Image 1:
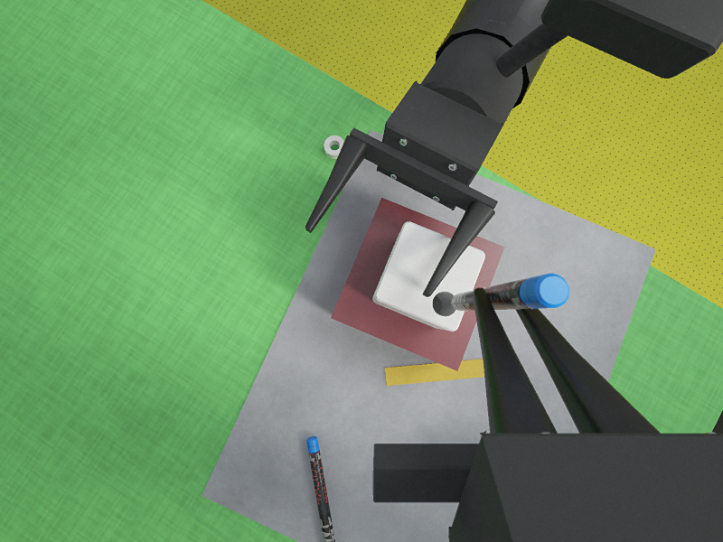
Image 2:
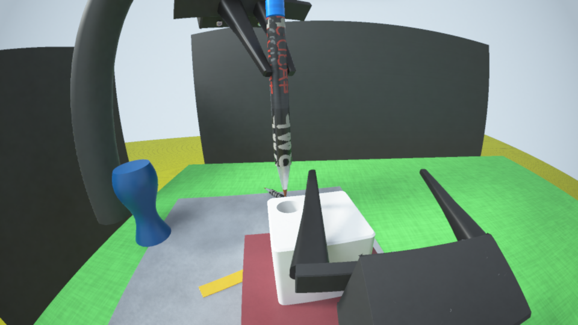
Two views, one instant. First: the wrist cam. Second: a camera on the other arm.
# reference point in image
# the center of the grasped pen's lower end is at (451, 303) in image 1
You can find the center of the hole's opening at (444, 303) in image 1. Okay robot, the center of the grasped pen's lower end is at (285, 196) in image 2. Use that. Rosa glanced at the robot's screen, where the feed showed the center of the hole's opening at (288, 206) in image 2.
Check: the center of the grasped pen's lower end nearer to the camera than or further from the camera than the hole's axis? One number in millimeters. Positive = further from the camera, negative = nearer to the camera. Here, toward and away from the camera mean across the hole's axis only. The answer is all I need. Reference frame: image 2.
-1.0

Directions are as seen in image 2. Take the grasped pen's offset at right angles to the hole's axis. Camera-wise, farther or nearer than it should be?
Nearer

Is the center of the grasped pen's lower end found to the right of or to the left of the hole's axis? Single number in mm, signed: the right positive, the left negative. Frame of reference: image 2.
-1.7

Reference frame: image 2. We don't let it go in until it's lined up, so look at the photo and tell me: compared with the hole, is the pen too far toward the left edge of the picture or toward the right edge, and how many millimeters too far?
Toward the left edge, 1.7 mm

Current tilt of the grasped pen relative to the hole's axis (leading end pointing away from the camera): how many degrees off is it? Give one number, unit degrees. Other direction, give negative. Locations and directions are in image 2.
0
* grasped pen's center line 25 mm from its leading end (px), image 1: (462, 301)
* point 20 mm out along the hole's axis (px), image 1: (452, 302)
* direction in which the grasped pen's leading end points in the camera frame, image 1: [0.00, 0.10, 0.99]
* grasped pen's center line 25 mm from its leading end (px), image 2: (283, 159)
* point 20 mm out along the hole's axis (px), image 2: (287, 178)
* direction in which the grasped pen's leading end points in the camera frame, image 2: [0.05, 0.94, 0.34]
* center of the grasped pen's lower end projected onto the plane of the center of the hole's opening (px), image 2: (286, 207)
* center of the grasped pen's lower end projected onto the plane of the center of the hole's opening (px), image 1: (447, 303)

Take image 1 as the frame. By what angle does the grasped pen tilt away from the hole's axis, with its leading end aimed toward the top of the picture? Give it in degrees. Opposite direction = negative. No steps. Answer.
0

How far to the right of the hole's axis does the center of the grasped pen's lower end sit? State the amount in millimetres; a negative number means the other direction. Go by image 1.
2.0

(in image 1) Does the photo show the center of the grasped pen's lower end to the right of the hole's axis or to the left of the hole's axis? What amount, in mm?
right, 2.0 mm
